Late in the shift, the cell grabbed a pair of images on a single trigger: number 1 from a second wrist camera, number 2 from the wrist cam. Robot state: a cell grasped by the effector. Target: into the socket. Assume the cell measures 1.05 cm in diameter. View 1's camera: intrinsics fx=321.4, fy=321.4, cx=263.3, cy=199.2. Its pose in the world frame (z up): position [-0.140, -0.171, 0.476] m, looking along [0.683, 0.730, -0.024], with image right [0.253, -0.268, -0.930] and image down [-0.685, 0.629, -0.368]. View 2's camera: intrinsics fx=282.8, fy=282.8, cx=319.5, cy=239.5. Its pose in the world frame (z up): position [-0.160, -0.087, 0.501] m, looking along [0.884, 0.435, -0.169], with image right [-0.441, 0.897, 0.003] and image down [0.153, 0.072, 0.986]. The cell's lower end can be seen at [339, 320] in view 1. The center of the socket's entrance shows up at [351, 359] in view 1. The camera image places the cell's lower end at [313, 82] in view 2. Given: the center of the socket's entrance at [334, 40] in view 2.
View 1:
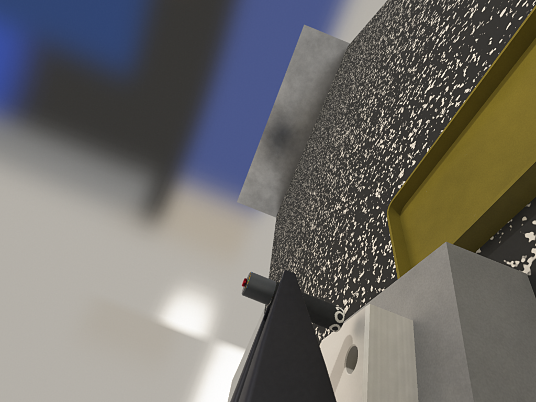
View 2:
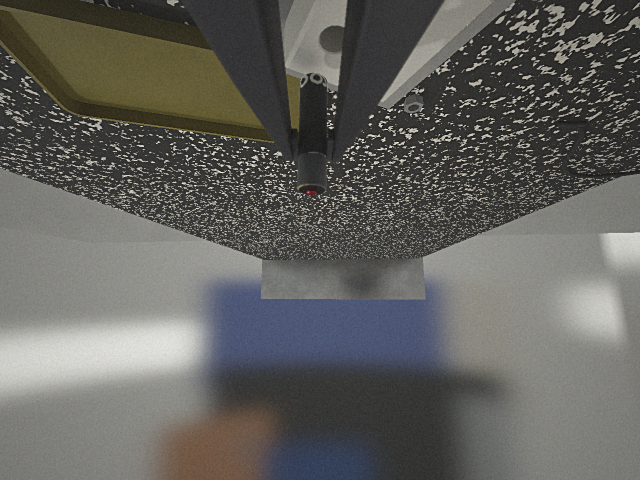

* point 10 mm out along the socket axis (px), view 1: [328, 350]
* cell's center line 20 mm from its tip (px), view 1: [297, 303]
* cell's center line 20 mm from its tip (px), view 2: [313, 129]
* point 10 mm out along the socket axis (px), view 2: [335, 65]
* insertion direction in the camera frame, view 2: [0.00, -0.99, 0.17]
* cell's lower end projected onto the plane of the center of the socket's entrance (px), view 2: [313, 65]
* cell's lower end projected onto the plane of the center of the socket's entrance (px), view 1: [355, 326]
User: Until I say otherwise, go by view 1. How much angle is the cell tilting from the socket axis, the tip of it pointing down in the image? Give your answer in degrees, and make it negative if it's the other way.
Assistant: 0
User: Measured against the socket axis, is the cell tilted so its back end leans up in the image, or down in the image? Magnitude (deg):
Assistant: 0°
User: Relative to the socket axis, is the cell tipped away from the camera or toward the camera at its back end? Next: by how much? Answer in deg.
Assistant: 1° toward
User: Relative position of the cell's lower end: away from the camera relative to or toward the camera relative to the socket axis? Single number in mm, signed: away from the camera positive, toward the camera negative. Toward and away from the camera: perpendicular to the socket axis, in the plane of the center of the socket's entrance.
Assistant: 4
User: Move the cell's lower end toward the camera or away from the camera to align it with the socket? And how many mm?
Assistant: 4 mm toward
